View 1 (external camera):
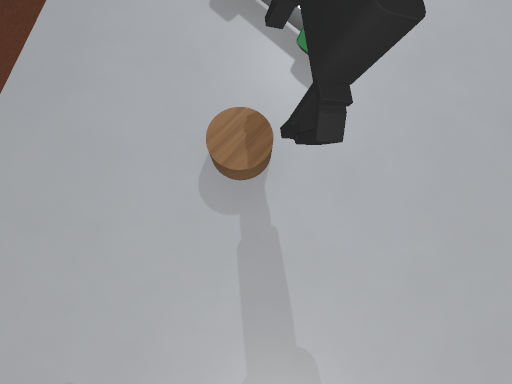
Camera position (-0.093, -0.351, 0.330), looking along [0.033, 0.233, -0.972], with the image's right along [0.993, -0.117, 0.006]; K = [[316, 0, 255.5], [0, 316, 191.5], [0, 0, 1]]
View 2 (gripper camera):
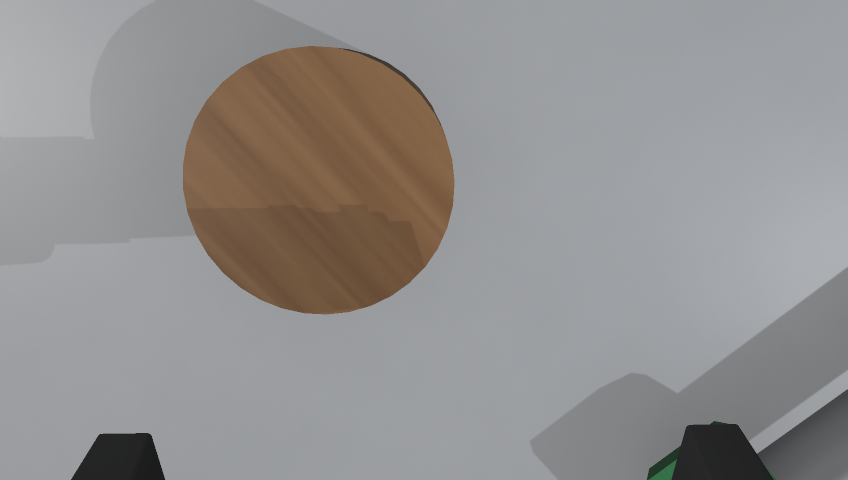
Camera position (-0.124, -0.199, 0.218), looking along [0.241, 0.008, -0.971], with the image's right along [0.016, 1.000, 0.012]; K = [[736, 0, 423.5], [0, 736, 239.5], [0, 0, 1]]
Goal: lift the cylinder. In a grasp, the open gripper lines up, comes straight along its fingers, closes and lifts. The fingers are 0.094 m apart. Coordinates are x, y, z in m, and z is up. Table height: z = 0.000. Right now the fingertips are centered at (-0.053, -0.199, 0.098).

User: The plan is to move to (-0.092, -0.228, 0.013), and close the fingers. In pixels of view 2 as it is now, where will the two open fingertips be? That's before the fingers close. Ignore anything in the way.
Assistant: (145, 177) and (479, 173)

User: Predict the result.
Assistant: It's held firmly, and lifts cleanly.
